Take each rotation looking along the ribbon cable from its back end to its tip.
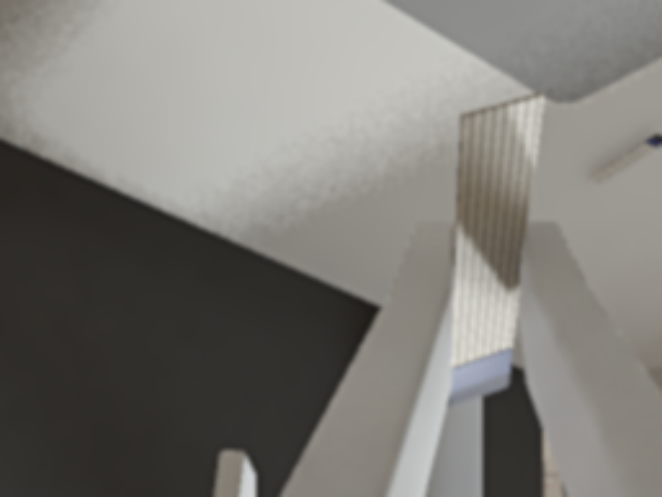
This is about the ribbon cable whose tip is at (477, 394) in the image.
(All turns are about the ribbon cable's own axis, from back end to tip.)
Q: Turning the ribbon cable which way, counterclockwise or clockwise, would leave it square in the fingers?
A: Clockwise
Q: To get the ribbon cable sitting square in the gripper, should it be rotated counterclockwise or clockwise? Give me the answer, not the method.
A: Clockwise
